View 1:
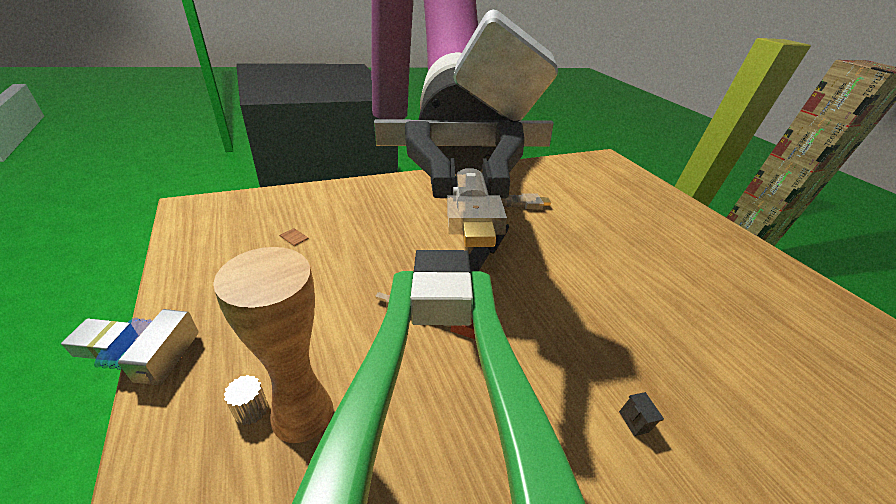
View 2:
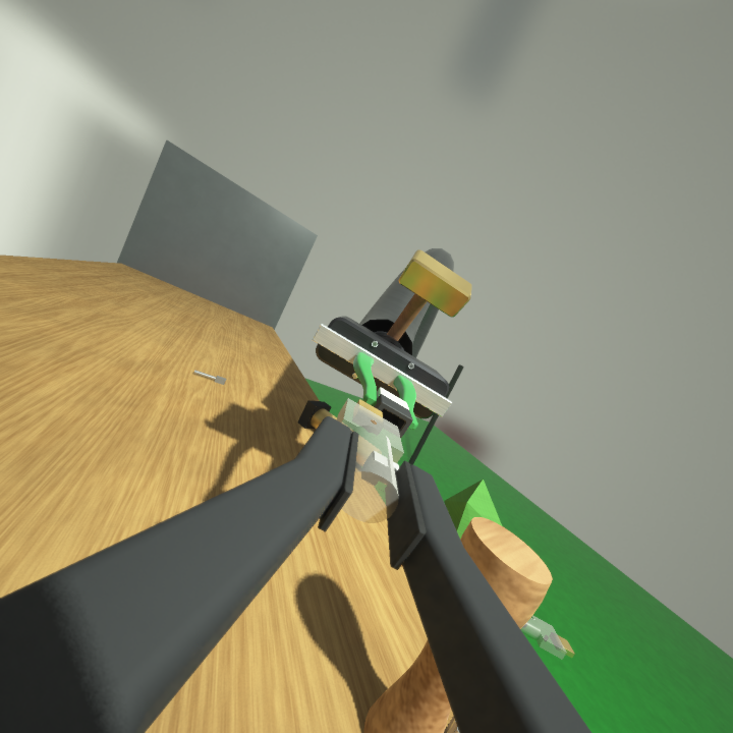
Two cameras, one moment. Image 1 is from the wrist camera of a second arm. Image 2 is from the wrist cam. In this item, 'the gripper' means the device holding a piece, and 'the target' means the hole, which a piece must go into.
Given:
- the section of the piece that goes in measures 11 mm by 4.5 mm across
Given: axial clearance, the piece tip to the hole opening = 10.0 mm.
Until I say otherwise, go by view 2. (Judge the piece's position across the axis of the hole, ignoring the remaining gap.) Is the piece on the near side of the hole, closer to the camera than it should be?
Yes

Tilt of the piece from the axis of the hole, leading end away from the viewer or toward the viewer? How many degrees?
0.8 degrees toward

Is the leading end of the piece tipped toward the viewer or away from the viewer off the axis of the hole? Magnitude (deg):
0.8 degrees toward

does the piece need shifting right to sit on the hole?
yes

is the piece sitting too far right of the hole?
no

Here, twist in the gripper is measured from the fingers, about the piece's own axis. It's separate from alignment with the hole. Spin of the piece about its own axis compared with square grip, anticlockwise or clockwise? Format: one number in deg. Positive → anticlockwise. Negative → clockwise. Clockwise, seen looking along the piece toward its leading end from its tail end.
0.3

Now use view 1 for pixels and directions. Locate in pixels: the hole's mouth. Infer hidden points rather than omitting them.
x=442, y=262

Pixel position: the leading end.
x=480, y=241

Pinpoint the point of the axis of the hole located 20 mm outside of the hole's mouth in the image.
x=442, y=231

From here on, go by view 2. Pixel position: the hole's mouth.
x=391, y=420

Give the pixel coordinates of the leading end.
x=368, y=409

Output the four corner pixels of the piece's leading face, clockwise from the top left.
x=360, y=399, x=381, y=411, x=376, y=420, x=354, y=407

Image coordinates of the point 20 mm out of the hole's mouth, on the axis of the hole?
x=395, y=440

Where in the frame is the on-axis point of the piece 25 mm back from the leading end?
x=368, y=437

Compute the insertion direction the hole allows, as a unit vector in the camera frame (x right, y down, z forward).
[0.00, -0.19, 0.98]

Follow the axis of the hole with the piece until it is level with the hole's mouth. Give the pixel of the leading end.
x=368, y=401

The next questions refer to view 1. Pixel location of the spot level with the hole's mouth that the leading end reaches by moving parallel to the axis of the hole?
x=482, y=257

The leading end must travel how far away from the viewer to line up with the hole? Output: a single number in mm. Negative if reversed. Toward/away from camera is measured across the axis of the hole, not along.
1
